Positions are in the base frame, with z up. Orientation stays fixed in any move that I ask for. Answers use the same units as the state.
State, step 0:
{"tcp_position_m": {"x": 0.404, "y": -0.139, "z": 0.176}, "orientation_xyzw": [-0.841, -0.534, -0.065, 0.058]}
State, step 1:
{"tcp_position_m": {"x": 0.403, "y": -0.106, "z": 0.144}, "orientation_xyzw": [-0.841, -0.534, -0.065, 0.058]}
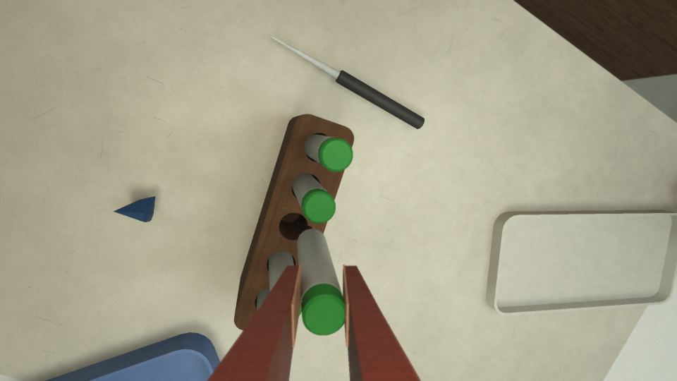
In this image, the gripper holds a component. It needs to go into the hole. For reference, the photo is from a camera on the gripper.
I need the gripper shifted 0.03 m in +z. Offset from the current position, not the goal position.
{"x": 0.000, "y": 0.000, "z": 0.030}
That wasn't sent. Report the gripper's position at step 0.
{"x": 0.404, "y": -0.139, "z": 0.176}
